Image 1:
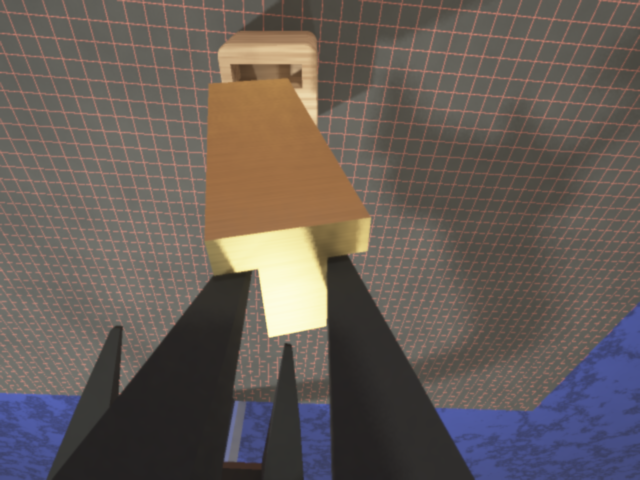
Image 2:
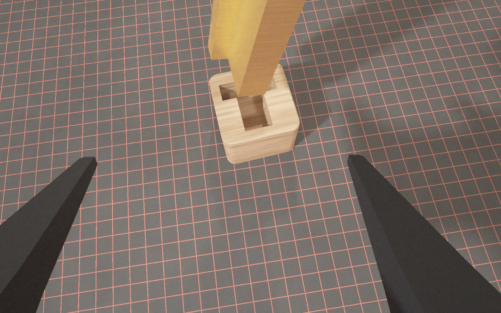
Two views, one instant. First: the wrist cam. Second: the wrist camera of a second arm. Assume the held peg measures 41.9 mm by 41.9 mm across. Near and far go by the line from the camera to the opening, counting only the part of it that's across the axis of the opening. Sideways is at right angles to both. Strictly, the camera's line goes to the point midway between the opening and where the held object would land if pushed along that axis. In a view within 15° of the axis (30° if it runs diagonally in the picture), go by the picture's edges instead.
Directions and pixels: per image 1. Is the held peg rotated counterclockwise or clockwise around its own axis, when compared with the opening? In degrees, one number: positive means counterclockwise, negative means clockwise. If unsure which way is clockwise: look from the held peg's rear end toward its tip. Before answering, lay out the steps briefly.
Across its tip, its midline runs from (216, 123) to (290, 116)
Matched to the opening, that would run from (216, 123) to (290, 116)
So it's rolled about 0°
Answer: 0
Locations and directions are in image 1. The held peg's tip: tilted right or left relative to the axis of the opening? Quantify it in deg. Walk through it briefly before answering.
Tip at (253, 119)
50 mm back along its center line: (263, 158)
If it were straight, that would be at (238, 159)
The difference has a component of 23.1 px right
At about 2.24 px/mm, that's 23.1 / 2.24 = 10.3 mm
Its rear end leans asin(10.3 / 50) = 12° that way, so its tip points left
Answer: 12° left
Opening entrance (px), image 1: (269, 100)
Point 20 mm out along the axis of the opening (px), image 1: (265, 110)
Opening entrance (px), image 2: (252, 103)
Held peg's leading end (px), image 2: (244, 69)
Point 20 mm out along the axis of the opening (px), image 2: (251, 89)
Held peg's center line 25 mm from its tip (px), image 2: (251, 43)
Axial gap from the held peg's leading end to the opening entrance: 43.3 mm
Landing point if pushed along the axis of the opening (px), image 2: (246, 101)
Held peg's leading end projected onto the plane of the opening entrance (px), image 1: (262, 96)
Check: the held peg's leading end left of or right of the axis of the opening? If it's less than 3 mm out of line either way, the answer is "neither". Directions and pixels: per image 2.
Left
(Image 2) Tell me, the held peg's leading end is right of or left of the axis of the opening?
Left
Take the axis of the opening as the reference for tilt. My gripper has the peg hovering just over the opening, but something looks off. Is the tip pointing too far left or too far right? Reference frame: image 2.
Too far left.
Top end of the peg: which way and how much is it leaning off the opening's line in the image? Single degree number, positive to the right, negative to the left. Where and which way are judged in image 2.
13°
